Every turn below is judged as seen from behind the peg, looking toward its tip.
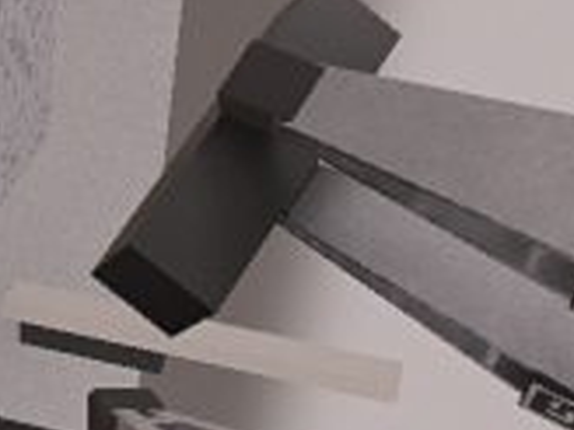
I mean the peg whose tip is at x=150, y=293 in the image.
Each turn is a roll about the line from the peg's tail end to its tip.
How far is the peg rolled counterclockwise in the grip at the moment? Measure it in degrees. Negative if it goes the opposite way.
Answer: 28
